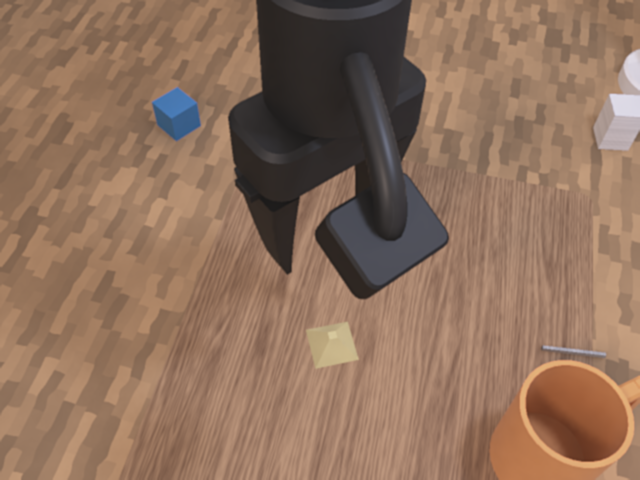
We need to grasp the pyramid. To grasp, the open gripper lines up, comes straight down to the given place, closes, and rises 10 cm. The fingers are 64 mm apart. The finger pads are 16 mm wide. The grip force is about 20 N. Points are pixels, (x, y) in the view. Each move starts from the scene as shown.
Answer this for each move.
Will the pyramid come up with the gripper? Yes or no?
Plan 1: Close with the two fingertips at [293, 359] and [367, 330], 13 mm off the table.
No
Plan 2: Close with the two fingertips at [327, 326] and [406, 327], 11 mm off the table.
No
